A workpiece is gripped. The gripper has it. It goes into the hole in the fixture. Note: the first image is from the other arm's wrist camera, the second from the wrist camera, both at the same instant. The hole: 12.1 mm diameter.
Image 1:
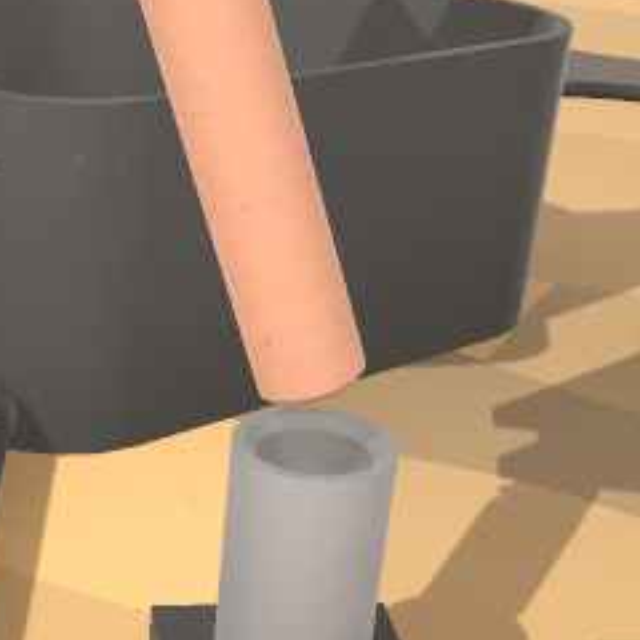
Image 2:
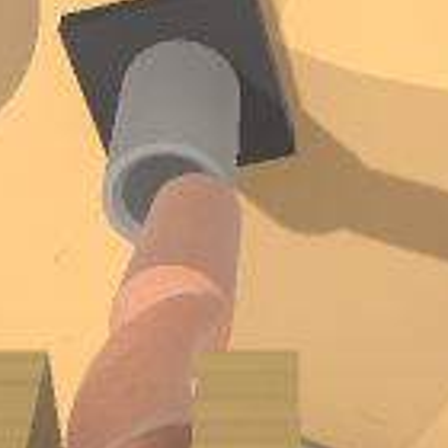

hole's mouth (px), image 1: x=315, y=442
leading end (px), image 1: x=314, y=386
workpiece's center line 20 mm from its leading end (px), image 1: x=261, y=201
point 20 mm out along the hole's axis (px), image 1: x=336, y=254
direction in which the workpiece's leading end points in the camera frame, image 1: [0.30, 0.84, 0.45]
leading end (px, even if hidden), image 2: x=196, y=216
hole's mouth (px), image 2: x=168, y=200
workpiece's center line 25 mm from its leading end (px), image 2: x=183, y=270
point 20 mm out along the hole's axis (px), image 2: x=156, y=296
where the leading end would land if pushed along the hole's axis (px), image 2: x=198, y=196
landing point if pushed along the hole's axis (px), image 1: x=310, y=426
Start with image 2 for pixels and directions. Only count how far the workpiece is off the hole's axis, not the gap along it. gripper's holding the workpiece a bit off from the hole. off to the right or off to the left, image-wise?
to the right
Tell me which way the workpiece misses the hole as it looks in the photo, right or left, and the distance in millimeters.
Right, 3.8 millimeters
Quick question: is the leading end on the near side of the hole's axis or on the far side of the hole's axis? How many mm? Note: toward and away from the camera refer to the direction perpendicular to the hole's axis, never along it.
1.2 mm to the near side
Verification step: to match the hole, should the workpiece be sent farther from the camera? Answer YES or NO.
YES
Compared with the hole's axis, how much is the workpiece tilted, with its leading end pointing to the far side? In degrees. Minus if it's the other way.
21
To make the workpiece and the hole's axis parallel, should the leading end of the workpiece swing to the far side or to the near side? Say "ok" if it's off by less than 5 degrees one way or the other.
near side
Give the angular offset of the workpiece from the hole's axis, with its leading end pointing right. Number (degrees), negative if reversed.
2
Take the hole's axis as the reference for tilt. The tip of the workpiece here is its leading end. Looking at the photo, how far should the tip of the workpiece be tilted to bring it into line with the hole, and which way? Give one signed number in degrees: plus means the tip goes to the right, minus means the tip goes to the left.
-2°
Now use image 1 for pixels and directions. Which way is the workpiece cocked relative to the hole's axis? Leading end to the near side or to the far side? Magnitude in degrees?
1 degree to the near side
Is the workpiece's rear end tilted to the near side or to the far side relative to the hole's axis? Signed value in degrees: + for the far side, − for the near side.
1
